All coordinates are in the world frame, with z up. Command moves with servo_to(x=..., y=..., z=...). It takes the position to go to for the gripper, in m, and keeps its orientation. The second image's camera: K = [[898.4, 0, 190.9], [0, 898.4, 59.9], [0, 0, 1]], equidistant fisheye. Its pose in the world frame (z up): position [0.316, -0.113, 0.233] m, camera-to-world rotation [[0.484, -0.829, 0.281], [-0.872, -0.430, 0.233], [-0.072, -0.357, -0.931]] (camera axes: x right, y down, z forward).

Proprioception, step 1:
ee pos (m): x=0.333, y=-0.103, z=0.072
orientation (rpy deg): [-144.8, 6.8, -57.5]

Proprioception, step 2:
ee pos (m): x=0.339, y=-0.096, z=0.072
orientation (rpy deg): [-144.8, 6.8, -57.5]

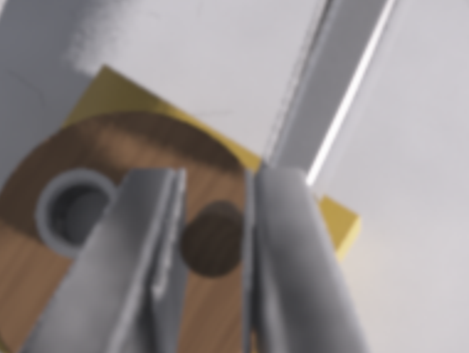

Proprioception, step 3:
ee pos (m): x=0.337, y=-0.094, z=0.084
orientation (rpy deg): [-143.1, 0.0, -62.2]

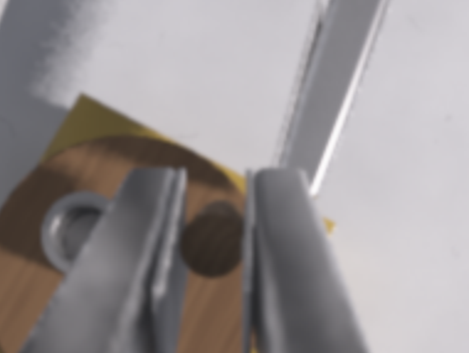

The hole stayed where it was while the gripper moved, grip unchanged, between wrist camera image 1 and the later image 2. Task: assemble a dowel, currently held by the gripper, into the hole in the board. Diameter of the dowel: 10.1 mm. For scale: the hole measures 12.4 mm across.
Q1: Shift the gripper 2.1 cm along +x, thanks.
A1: servo_to(x=0.358, y=-0.094, z=0.084)
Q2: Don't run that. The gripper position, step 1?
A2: x=0.333, y=-0.103, z=0.072
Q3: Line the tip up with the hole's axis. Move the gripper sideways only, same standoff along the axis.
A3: servo_to(x=0.324, y=-0.068, z=0.084)
